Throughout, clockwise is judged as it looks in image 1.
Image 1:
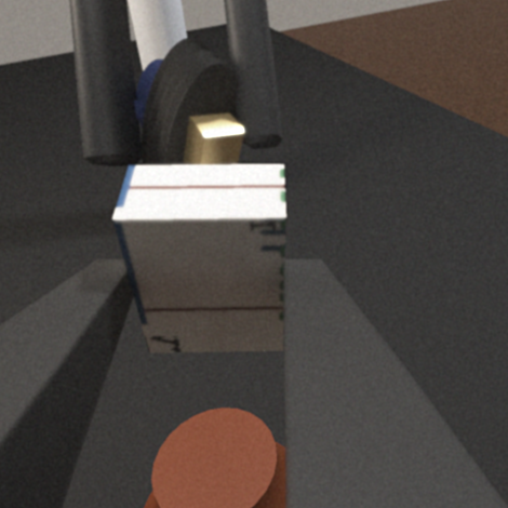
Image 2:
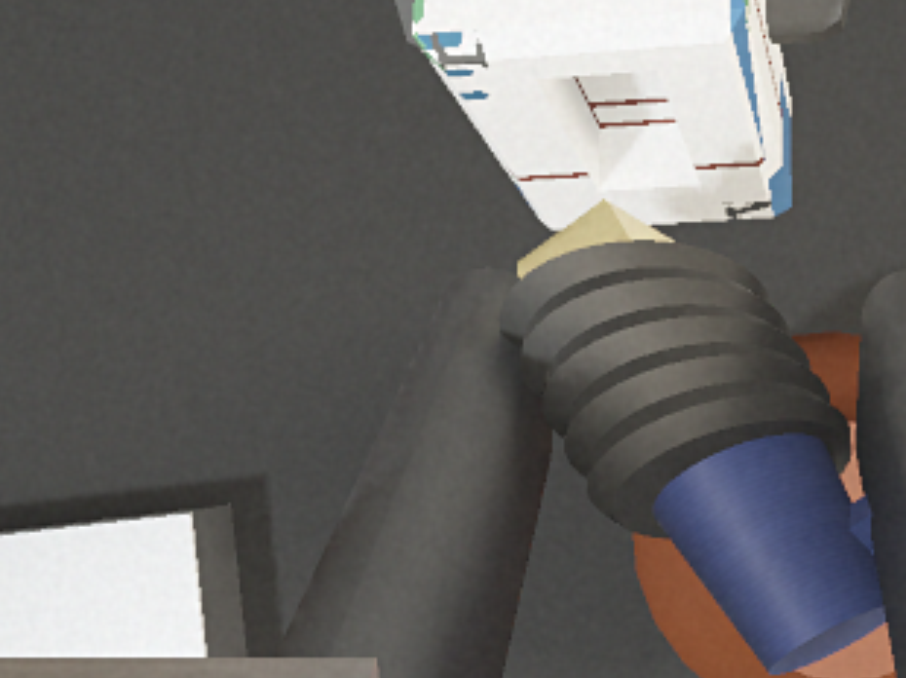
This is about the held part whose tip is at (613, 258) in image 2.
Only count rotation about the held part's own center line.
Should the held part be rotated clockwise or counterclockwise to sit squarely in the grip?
Counterclockwise

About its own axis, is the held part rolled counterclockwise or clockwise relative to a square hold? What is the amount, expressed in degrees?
22.9° clockwise
